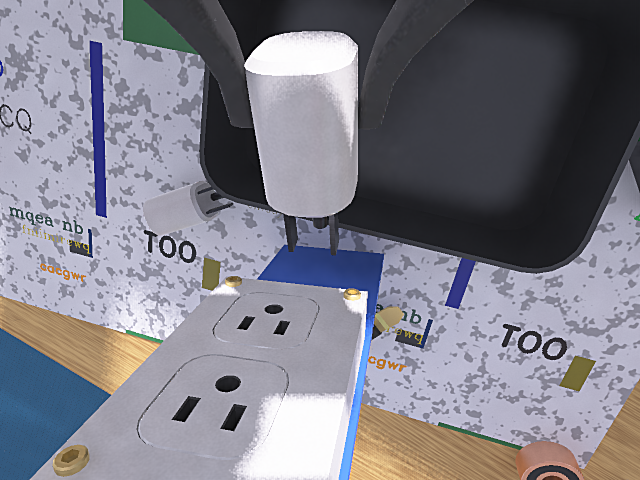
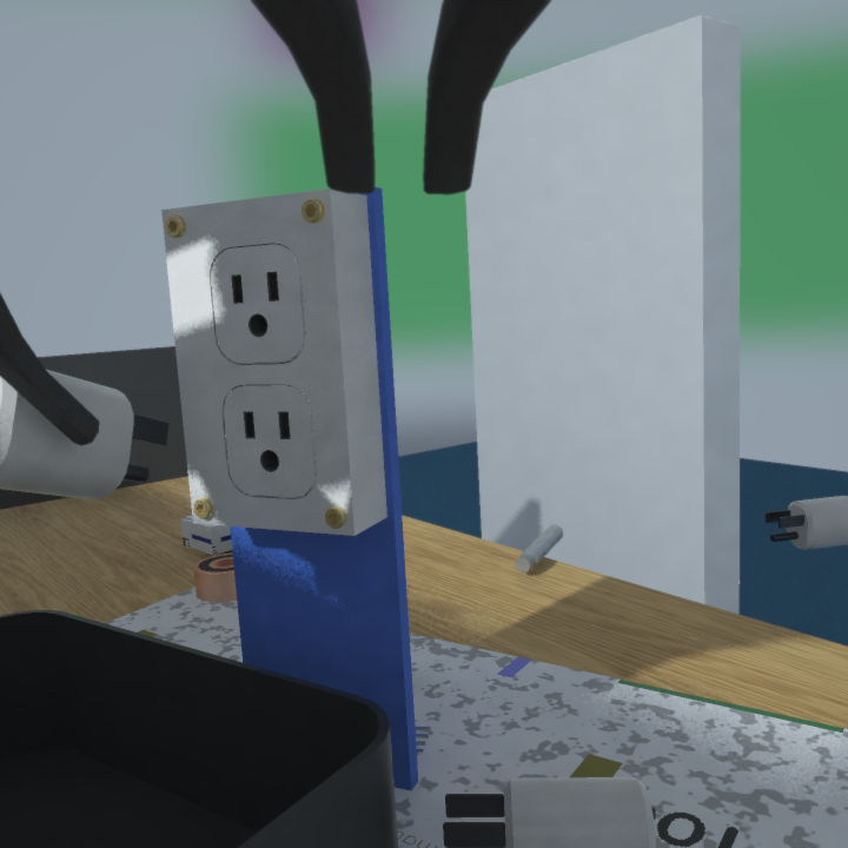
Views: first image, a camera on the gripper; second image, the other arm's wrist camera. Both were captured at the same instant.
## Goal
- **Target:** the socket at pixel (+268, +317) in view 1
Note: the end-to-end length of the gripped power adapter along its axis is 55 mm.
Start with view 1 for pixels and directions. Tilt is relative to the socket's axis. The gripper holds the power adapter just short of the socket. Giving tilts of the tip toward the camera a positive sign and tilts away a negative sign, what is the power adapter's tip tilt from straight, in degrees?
-18°
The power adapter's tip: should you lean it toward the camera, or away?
toward
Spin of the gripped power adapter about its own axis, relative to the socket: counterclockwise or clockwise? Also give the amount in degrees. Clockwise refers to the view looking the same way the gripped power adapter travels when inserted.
counterclockwise, 1°
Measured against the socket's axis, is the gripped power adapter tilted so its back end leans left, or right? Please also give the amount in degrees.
left, 5°
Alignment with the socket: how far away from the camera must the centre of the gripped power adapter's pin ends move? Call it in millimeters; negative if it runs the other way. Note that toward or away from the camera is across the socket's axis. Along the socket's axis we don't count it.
7
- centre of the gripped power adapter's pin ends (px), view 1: [317, 237]
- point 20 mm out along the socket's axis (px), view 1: [266, 265]
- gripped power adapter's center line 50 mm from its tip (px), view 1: [303, 68]
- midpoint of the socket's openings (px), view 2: [268, 442]
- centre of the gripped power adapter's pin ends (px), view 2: [146, 453]
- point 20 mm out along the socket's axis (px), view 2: [226, 454]
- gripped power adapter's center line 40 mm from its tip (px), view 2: [24, 428]
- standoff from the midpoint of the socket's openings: 33 mm
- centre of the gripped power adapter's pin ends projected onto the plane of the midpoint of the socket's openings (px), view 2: [220, 433]
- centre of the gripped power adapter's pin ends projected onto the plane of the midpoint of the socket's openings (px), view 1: [316, 327]
